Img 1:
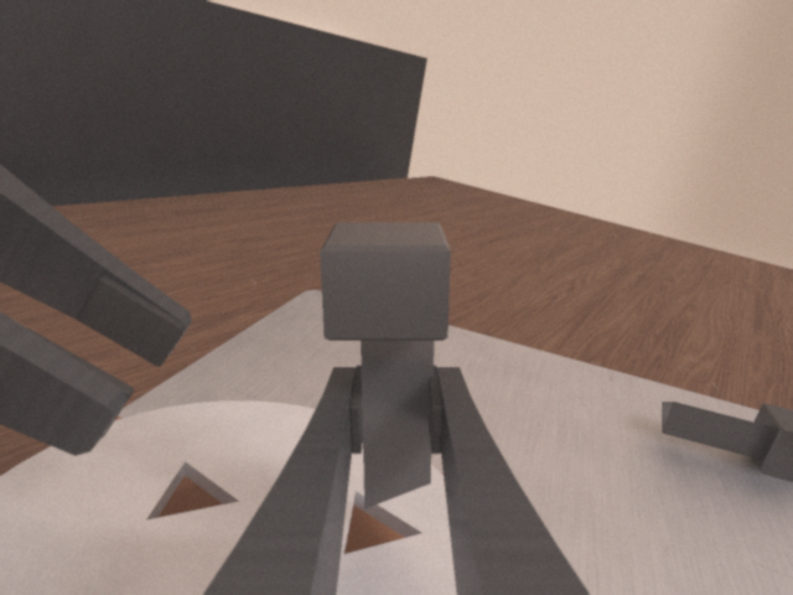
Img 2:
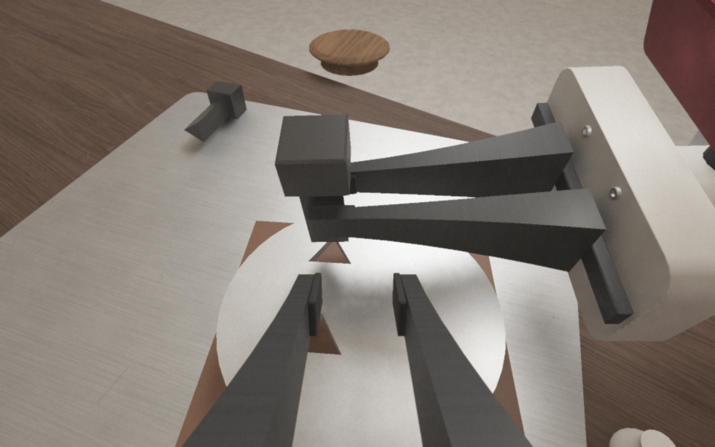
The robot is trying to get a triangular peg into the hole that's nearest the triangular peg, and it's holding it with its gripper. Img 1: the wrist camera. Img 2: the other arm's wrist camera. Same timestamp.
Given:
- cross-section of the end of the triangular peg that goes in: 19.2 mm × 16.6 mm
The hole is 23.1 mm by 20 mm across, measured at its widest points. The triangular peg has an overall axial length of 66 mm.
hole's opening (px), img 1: (374, 524)
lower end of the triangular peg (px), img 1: (387, 485)
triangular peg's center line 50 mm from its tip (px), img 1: (386, 302)
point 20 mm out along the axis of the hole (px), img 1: (385, 464)
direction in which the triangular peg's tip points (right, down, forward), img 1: [0.00, 0.95, 0.32]
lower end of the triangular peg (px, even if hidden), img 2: (330, 233)
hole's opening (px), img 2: (331, 252)
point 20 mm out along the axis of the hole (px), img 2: (329, 227)
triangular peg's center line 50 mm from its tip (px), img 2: (318, 166)
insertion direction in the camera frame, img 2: [0.00, 0.69, 0.73]
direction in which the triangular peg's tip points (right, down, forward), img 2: [0.05, 0.57, 0.82]
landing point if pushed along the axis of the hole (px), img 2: (332, 250)
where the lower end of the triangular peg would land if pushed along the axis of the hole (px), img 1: (380, 526)

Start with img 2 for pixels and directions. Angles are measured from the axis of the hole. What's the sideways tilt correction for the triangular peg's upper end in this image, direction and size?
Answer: Right, 4°

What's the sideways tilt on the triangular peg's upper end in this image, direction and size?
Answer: Left, 4°

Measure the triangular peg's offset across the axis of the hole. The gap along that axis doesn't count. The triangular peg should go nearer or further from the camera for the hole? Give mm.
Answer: Nearer, 1.5 mm.

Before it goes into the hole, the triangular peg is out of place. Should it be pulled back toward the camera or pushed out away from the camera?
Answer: Pulled back

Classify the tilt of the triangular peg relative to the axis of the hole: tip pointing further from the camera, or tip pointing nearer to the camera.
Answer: further

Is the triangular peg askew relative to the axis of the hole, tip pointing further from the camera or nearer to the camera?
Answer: further

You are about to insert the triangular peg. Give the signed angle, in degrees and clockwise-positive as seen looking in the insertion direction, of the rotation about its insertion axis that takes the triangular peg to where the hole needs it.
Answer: +3°

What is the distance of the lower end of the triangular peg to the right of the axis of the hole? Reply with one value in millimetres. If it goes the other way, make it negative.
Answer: 0.5
